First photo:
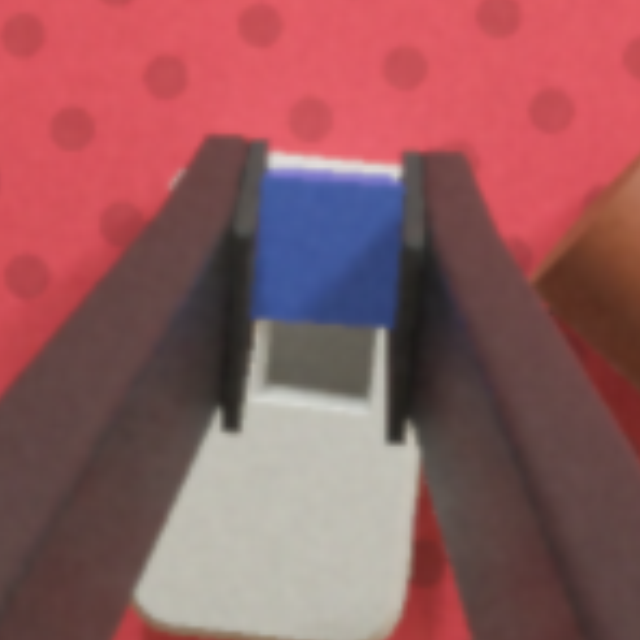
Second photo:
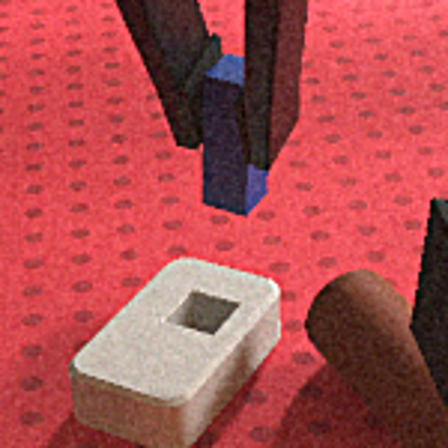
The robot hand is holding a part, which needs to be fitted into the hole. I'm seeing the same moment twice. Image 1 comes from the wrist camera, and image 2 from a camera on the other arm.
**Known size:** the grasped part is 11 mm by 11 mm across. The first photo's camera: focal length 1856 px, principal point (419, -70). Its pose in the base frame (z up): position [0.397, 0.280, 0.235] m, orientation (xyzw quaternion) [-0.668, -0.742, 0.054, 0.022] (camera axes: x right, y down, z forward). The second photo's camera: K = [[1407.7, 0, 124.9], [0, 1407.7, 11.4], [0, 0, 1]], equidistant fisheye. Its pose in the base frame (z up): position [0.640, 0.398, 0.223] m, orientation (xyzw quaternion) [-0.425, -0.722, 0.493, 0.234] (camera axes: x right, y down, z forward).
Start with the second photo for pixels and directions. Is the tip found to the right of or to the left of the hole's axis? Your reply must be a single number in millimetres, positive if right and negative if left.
8.7

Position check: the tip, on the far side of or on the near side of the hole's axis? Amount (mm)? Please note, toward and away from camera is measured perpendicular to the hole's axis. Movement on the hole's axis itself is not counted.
far side, 10.8 mm

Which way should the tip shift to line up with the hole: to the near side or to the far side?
near side

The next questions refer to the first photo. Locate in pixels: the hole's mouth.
(316, 344)

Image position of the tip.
(329, 227)

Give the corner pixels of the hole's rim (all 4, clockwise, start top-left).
(264, 278), (380, 291), (368, 410), (251, 397)

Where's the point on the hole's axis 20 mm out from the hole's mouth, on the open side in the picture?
(296, 367)

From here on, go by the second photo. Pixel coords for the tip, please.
(234, 198)

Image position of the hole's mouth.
(202, 312)

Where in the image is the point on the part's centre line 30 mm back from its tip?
(238, 81)

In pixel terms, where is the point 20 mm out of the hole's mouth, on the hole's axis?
(197, 238)

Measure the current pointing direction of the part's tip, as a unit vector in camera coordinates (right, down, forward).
[0.01, 0.90, 0.44]

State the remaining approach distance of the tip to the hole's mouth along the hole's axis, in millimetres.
23.0 mm

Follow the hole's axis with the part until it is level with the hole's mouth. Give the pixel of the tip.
(238, 282)

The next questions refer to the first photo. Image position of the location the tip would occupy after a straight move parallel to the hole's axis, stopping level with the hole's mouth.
(348, 217)
